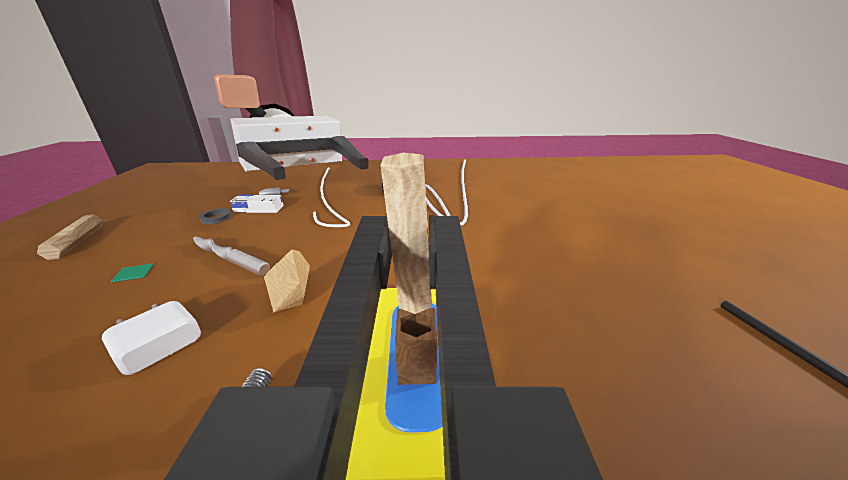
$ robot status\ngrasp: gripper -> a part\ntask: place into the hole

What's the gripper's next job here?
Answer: Swing the part's upper end 3° to the right, pivoting on its bottom. Move the part 3.6 mm further from the camera. Then slide it straight in.
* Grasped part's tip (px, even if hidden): x=415, y=301
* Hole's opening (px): x=416, y=323
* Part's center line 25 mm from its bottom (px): x=411, y=257
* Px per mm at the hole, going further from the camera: 1.4
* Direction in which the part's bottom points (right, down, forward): [0.06, 0.86, 0.51]
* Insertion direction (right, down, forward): [0.00, 0.88, 0.48]
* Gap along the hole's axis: 16.5 mm
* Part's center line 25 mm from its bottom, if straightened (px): x=415, y=256
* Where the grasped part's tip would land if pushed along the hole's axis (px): x=416, y=328
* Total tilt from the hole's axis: 4°
